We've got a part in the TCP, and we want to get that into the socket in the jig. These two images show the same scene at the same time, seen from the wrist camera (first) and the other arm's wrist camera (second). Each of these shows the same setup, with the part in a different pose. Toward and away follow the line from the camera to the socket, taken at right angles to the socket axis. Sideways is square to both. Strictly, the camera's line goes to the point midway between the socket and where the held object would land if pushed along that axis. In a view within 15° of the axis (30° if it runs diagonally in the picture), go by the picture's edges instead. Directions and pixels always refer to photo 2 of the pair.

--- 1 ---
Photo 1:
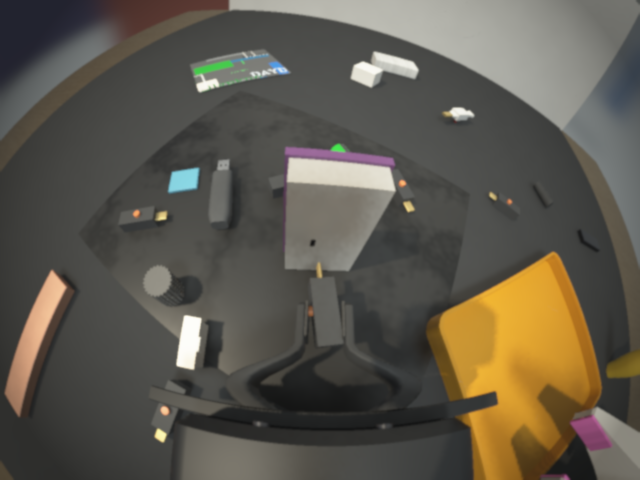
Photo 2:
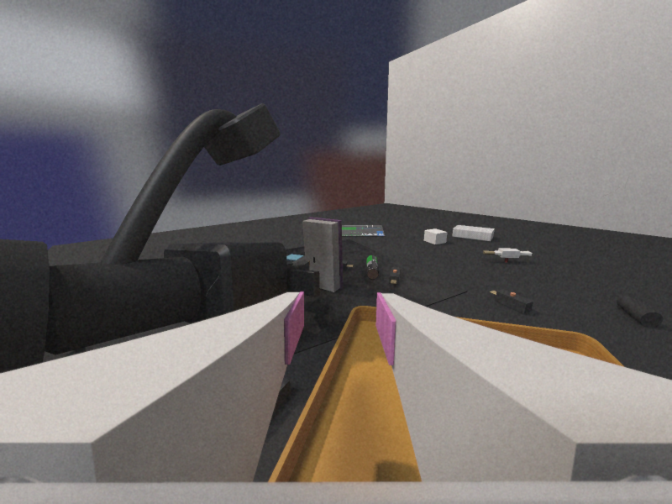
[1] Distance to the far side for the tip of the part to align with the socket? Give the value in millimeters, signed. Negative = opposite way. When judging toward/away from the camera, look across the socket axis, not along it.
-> 2.1
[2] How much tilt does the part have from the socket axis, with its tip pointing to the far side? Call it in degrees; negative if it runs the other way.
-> 5

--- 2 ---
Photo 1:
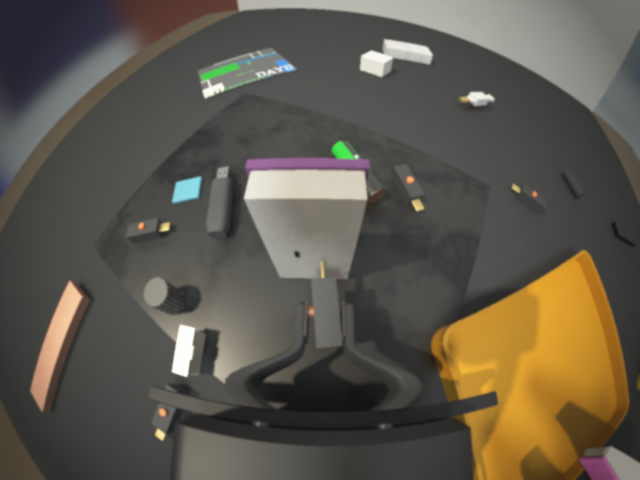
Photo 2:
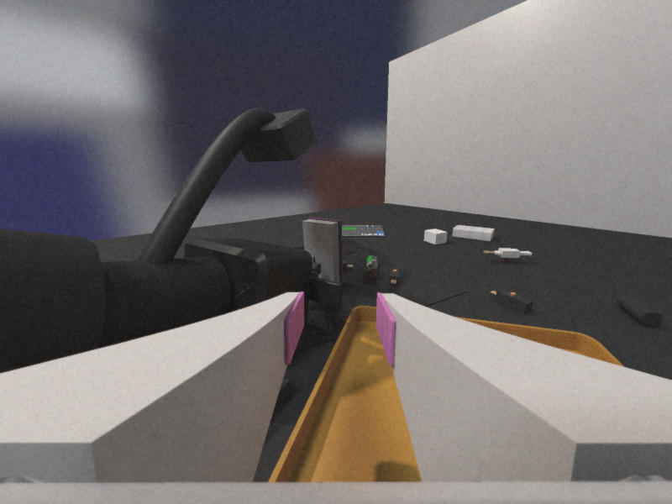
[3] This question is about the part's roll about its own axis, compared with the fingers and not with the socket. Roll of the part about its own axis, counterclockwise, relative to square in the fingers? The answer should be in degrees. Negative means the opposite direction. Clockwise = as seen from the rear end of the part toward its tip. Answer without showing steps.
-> 0
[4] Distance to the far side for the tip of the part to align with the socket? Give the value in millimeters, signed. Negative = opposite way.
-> 8.5
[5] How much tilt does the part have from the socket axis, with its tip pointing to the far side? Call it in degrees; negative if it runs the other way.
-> 3
